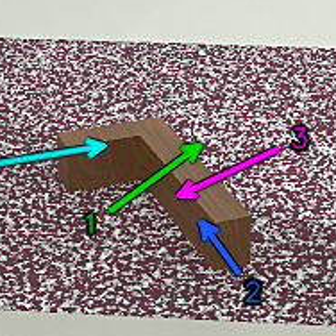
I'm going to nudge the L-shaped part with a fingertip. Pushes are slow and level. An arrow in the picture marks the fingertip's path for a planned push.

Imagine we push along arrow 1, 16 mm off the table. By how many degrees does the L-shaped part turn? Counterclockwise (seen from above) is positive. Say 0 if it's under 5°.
44
